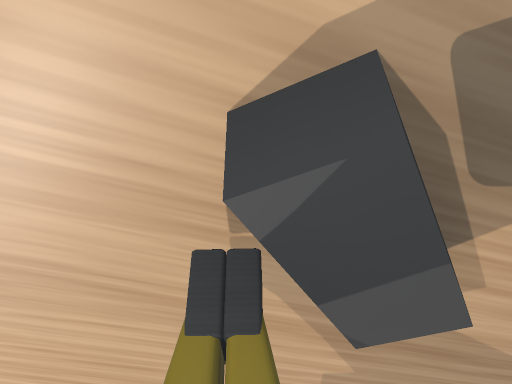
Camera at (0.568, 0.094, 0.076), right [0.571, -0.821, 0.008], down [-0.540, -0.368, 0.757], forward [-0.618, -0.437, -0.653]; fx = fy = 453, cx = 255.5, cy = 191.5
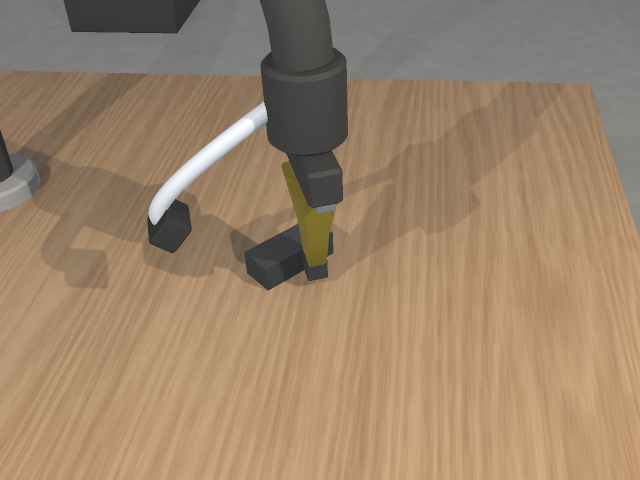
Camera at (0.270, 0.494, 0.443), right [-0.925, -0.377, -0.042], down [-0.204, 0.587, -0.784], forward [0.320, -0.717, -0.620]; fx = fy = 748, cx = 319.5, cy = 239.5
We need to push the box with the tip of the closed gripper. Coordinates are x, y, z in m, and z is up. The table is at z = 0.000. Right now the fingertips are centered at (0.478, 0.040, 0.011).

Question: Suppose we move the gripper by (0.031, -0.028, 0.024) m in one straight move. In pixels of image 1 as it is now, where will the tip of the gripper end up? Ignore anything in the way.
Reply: (411, 339)

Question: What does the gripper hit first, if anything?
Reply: The box

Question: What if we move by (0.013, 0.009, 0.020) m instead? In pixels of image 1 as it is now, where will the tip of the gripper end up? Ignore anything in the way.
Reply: (220, 305)

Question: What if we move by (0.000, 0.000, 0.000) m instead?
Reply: (228, 267)
